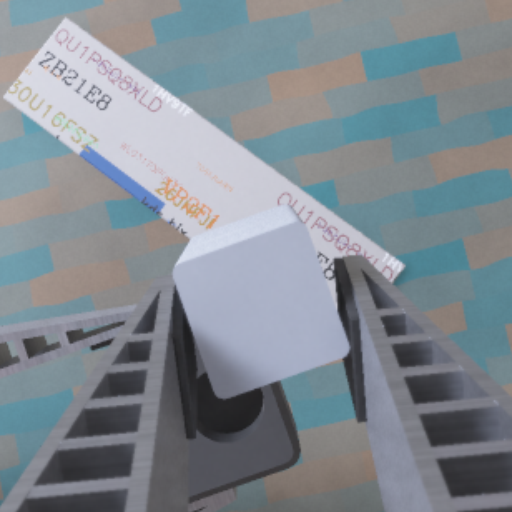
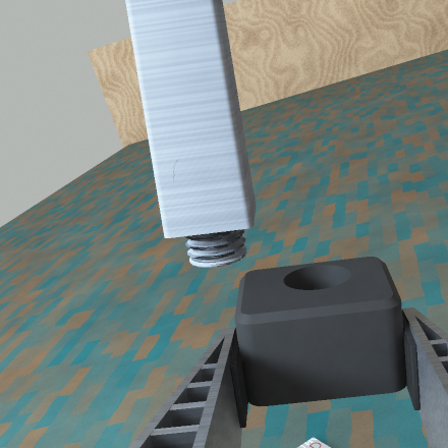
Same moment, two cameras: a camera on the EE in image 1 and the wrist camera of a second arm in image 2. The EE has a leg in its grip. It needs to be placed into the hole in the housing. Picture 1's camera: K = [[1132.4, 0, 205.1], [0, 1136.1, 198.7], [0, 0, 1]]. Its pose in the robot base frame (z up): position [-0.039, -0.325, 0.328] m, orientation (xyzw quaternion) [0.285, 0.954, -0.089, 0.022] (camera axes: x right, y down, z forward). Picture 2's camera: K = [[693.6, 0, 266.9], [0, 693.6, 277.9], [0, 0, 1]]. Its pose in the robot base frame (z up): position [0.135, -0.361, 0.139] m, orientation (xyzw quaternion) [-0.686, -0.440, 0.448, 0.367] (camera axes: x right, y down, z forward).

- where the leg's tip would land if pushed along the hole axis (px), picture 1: [257, 268]
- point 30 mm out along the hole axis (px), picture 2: [303, 155]
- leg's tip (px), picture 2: [218, 257]
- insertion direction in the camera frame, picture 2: [0.13, 0.93, 0.35]
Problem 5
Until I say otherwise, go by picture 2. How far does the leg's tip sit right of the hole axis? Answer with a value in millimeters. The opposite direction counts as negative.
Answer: -24
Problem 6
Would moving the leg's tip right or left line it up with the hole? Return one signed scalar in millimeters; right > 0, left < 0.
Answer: +24
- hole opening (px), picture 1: [225, 404]
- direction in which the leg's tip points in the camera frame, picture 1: [0.04, 0.00, 1.00]
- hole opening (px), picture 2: [317, 277]
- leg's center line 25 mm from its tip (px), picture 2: [203, 165]
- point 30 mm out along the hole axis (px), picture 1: [222, 433]
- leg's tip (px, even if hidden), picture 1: [257, 269]
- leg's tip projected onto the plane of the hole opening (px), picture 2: [219, 266]
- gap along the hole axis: 2 mm
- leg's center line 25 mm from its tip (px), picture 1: [258, 277]
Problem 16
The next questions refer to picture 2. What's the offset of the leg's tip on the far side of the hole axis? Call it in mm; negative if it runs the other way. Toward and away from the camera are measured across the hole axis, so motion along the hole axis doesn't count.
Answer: +18
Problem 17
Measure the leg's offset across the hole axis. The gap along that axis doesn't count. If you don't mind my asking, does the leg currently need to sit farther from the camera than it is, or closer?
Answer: closer
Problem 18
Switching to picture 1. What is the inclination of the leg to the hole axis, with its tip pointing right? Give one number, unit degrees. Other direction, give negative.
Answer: 0
